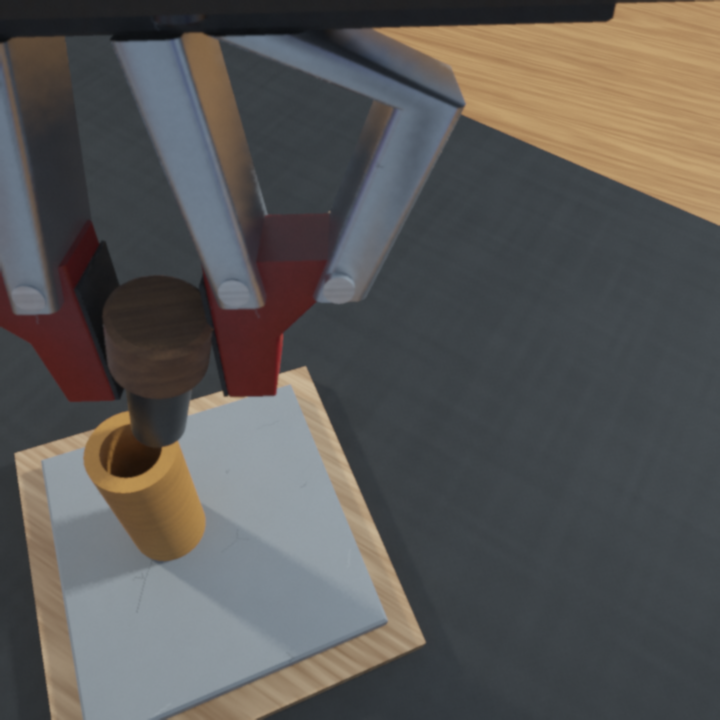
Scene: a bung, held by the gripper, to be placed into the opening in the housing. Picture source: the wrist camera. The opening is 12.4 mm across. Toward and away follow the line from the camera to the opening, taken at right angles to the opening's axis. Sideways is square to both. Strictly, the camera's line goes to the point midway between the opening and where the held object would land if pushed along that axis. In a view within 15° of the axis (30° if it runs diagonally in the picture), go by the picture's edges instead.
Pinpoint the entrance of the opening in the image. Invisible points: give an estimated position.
(130, 450)

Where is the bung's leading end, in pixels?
(158, 423)

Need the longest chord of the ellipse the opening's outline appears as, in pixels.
65 px

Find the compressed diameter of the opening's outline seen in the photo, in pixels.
53 px

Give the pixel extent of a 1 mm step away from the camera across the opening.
4.3

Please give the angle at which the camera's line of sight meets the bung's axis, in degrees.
28°

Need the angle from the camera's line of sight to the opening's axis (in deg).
30°

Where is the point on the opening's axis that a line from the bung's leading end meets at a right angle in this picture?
(123, 435)

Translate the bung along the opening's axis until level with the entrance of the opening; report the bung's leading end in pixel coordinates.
(164, 438)

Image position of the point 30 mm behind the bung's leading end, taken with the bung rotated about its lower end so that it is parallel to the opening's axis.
(123, 333)

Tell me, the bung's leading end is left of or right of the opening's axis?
right

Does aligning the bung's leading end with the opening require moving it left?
yes

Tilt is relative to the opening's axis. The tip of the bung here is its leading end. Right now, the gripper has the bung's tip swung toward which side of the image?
Left

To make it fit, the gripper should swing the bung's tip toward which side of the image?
Right

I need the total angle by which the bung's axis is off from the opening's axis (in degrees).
11°
